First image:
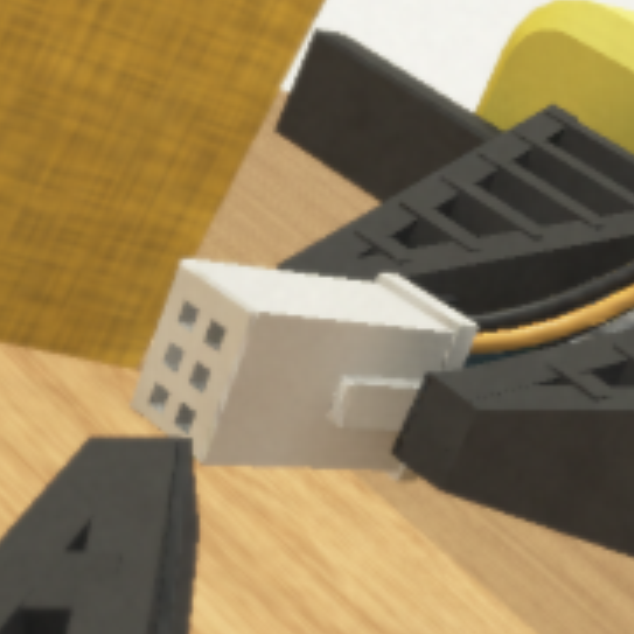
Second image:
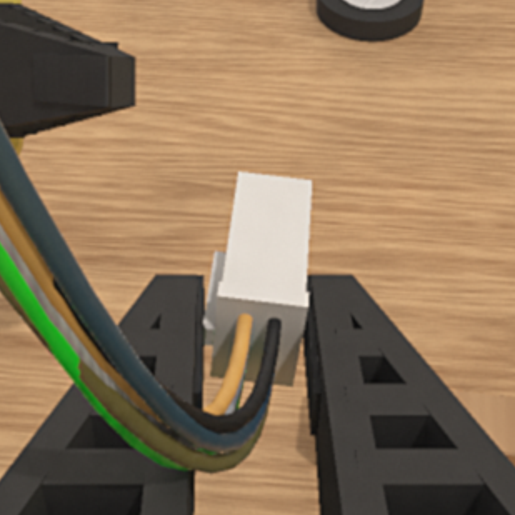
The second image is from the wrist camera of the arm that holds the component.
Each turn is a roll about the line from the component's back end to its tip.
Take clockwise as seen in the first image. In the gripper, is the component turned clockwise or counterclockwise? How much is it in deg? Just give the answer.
4.1° counterclockwise
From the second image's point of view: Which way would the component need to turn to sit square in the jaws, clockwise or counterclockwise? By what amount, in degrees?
4.1° counterclockwise
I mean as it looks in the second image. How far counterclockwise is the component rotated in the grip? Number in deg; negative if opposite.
-4.1
